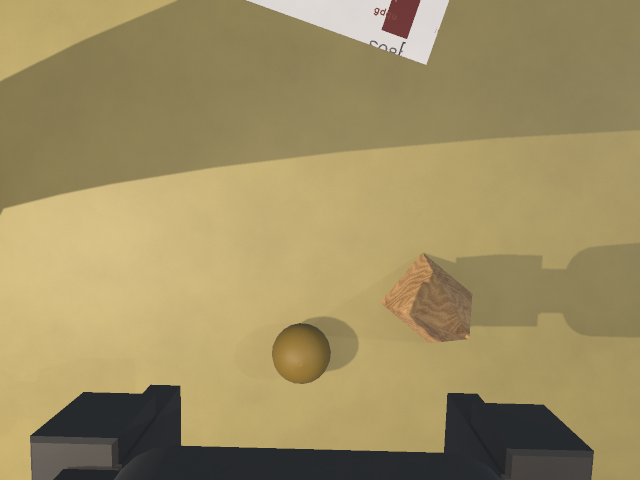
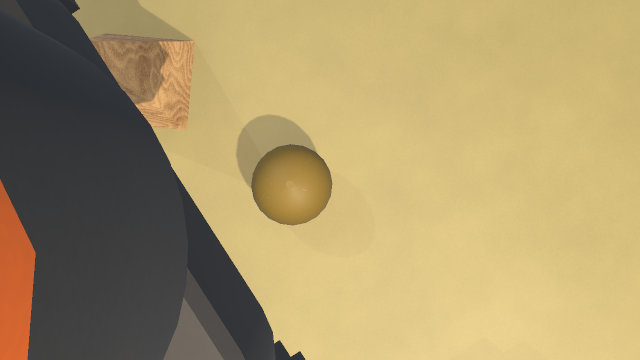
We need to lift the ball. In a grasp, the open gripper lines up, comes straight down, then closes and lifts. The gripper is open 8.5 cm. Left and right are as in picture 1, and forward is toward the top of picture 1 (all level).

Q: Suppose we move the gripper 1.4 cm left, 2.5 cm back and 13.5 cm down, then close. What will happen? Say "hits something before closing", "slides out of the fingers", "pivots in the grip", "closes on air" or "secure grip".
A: secure grip

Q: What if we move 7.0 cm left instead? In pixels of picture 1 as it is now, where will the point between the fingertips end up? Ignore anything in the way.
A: (96, 420)

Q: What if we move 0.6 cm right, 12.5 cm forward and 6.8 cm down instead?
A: (327, 79)
